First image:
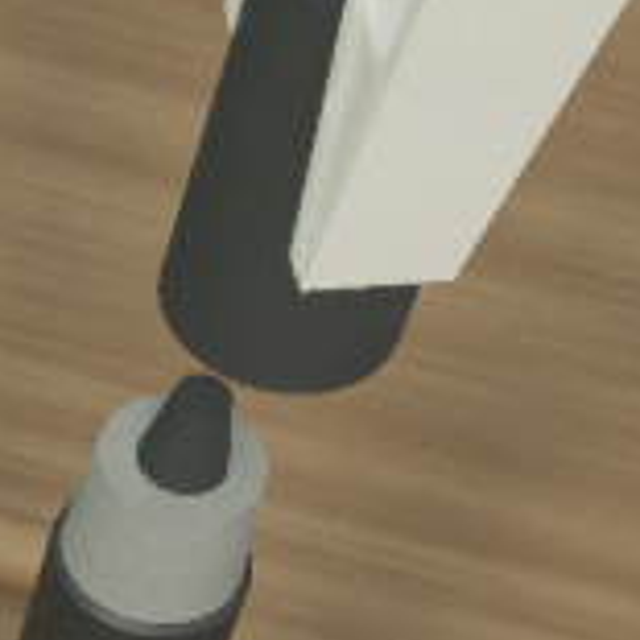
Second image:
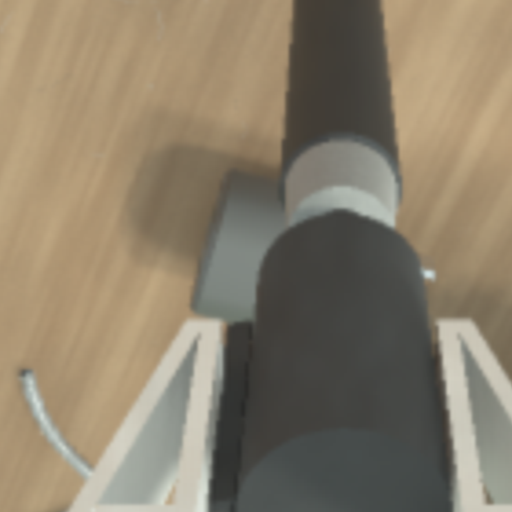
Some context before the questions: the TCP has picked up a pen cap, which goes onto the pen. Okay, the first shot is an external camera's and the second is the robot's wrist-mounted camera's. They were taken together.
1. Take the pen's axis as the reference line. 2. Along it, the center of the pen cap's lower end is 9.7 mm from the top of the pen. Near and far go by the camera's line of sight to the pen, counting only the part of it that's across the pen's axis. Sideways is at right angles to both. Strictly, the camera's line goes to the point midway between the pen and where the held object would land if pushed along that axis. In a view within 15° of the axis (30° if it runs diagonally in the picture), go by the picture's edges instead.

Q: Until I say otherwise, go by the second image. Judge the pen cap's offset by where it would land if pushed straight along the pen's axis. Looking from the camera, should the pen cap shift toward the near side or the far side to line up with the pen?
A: Far side

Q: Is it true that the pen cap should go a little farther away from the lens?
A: Yes
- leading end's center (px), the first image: (279, 303)
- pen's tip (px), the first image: (203, 394)
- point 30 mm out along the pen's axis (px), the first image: (297, 110)
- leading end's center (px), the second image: (340, 285)
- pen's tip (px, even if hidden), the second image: (341, 267)
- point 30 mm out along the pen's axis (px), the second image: (344, 433)
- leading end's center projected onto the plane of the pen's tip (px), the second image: (340, 239)
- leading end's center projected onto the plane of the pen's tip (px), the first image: (249, 390)
